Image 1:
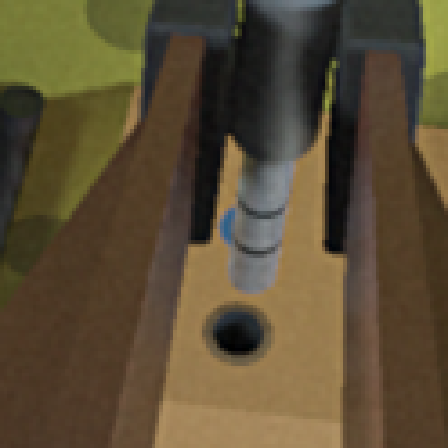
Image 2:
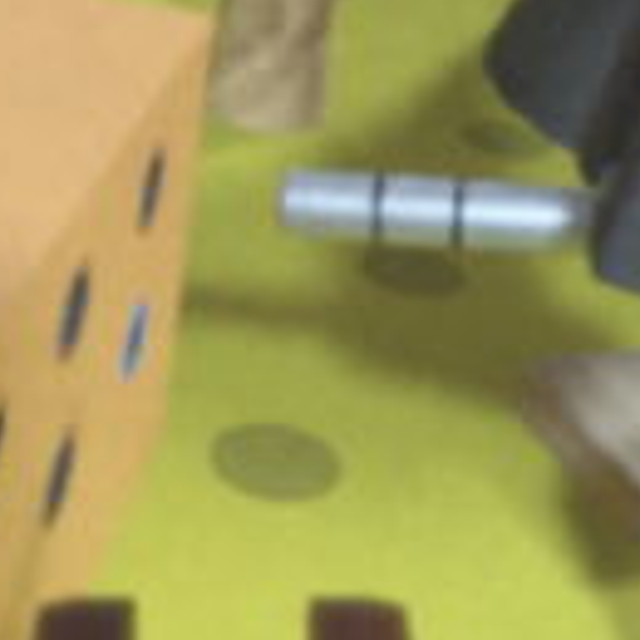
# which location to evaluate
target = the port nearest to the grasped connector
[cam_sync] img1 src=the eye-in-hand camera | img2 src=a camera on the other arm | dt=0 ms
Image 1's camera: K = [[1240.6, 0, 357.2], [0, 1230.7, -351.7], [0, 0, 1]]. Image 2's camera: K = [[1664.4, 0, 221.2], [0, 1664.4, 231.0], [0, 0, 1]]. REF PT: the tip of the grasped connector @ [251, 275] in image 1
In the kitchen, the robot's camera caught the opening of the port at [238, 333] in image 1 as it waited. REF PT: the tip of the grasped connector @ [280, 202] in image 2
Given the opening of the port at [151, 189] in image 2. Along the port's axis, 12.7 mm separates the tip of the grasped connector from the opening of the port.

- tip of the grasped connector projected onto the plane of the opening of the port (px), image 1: [237, 342]
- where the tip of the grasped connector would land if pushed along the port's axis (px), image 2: [152, 176]
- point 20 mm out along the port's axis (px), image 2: [352, 231]
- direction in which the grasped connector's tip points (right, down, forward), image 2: [-0.98, -0.07, 0.17]
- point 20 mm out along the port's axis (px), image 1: [260, 225]
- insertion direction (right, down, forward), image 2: [-0.97, -0.20, 0.14]

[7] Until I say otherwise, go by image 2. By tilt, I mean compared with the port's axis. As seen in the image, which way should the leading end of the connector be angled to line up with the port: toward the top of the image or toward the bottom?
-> top

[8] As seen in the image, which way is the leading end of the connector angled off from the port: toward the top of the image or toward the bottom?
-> bottom
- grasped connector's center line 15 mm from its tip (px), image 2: [437, 213]

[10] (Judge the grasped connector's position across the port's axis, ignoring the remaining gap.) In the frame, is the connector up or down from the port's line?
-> It's up from the line in the frame.

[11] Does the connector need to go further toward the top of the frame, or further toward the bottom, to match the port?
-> Further toward the bottom
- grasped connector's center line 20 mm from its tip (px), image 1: [266, 177]
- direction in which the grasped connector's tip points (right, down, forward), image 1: [-0.13, 0.85, 0.50]
